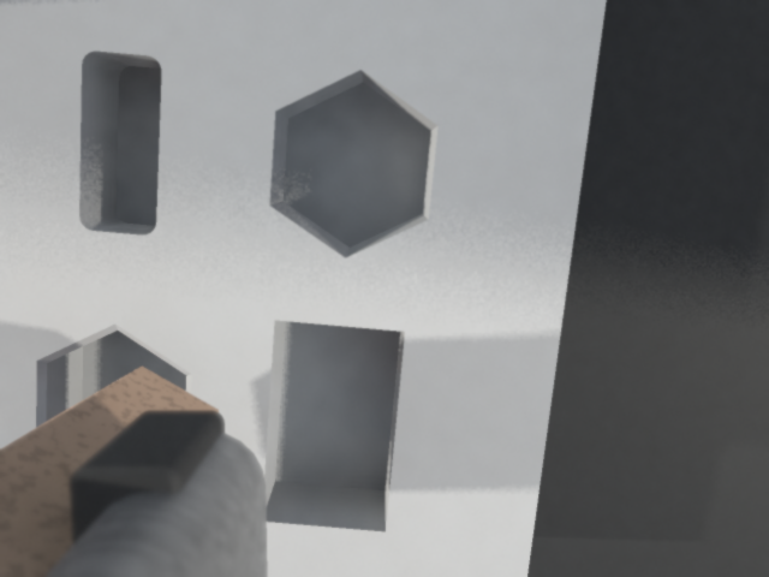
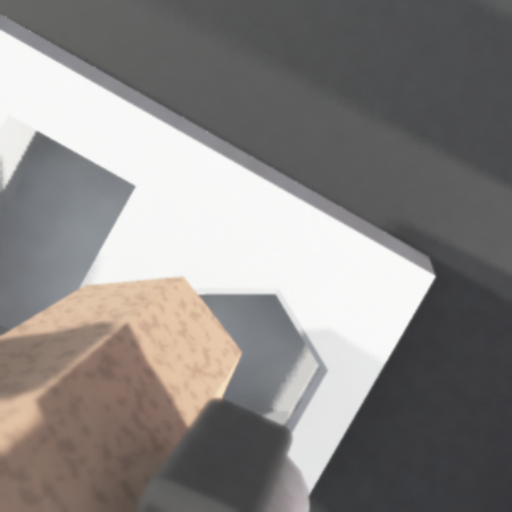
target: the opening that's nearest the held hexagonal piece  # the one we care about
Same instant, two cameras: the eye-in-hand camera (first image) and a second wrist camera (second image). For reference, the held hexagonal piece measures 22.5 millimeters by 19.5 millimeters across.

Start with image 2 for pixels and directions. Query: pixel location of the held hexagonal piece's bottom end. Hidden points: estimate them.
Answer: x=146, y=361
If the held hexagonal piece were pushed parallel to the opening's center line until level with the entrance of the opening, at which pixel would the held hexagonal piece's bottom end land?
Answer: x=175, y=336
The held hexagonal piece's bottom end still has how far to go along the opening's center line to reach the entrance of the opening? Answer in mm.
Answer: 11.9 mm
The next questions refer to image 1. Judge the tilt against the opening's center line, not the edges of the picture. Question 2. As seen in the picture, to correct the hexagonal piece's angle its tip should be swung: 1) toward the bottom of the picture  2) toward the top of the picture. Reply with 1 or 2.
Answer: 2
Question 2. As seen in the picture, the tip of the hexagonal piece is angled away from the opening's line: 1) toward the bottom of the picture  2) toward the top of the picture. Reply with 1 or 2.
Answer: 1
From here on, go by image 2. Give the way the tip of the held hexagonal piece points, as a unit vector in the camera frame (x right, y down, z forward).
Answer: [-0.02, -0.12, 0.99]
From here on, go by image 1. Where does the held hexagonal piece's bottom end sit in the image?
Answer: x=145, y=451
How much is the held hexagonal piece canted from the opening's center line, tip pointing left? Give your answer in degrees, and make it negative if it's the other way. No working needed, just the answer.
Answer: -1.3
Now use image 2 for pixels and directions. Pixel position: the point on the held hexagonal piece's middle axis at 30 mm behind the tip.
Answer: x=20, y=493
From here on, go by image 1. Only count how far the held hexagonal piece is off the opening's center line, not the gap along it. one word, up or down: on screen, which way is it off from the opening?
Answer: down
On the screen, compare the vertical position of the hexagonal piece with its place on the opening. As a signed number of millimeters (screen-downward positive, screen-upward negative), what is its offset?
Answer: +1.3 mm
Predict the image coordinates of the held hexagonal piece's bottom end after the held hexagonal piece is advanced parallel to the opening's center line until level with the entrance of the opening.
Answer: x=172, y=418
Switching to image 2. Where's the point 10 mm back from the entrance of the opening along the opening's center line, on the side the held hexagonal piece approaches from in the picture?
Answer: x=213, y=395
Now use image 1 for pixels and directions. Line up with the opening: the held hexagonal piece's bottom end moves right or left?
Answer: left
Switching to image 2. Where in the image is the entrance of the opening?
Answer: x=230, y=371
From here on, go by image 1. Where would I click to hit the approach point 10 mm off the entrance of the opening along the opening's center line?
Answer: x=84, y=436
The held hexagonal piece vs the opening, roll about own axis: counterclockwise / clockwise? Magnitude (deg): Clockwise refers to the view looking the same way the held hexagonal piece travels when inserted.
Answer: counterclockwise, 5.1°
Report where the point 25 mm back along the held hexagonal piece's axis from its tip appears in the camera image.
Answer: x=48, y=543
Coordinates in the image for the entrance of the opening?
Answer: x=113, y=410
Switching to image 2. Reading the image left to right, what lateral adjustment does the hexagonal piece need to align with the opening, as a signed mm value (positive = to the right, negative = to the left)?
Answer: +7.3 mm
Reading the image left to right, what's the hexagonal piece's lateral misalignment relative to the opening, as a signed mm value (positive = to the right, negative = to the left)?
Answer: -7.3 mm
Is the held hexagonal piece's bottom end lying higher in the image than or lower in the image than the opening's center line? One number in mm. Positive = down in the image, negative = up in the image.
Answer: -4.8
